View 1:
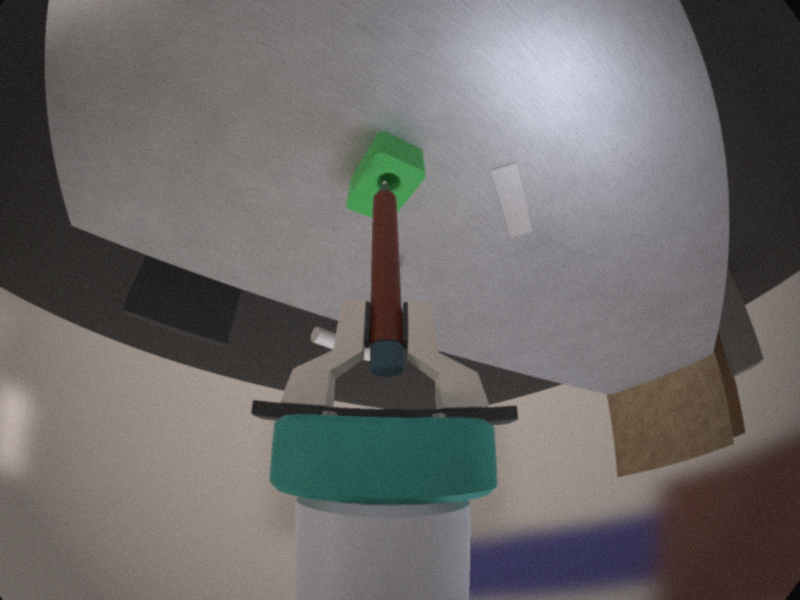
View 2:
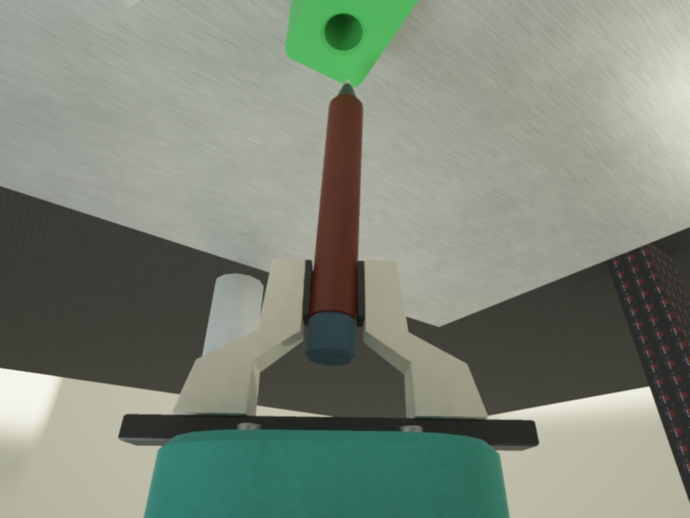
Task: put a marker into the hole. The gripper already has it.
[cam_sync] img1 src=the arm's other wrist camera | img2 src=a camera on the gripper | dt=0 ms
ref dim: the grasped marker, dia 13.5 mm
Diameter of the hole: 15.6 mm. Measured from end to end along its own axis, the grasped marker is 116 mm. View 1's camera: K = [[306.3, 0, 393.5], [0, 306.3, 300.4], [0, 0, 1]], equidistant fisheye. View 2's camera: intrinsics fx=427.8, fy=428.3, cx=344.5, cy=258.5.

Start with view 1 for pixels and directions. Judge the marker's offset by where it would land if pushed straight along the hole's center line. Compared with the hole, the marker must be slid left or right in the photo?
Right
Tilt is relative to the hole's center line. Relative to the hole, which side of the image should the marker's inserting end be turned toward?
Right
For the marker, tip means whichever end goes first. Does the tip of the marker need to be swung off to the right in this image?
Yes.
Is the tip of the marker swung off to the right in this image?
No.
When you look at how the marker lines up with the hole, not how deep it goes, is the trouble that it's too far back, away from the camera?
No
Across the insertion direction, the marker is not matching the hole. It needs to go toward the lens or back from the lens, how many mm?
Back from the lens, 11.3 mm.
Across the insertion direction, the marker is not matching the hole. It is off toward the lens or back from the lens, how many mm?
Toward the lens, 11.3 mm.
